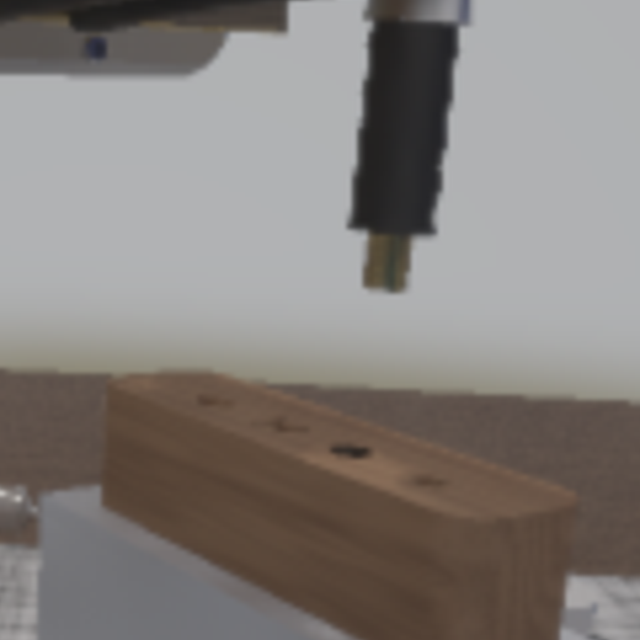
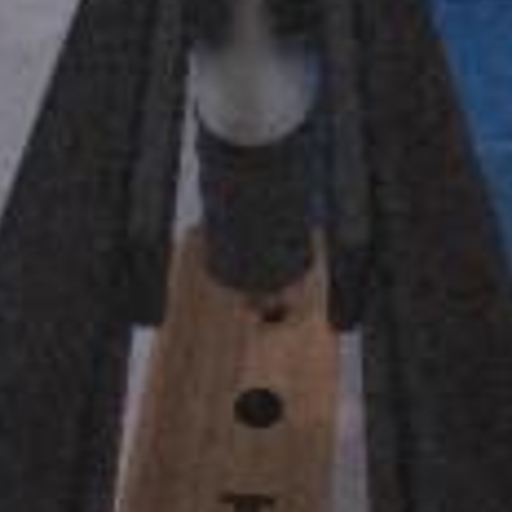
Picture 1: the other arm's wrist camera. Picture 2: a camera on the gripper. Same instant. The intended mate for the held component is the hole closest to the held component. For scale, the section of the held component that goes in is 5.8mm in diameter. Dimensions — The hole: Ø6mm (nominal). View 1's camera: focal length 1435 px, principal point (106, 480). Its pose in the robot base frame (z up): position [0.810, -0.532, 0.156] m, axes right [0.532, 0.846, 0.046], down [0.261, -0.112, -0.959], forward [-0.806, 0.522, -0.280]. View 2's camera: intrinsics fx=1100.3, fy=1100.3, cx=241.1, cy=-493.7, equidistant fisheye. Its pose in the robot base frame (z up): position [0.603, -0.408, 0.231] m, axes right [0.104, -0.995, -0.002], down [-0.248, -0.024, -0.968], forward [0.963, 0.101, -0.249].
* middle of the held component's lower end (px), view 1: (384, 288)
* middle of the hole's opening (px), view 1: (350, 451)
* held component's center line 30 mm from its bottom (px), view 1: (413, 45)
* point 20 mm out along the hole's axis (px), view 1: (365, 303)
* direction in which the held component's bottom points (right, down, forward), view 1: [-0.06, 0.96, 0.28]
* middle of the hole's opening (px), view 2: (259, 407)
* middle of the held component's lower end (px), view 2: (259, 291)
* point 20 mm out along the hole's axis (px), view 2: (260, 323)
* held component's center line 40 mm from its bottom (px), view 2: (255, 19)
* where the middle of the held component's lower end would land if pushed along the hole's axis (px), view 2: (257, 389)
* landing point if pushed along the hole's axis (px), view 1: (367, 456)

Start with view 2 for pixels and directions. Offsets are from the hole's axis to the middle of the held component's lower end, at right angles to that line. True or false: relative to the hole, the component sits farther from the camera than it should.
True

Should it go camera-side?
Yes.
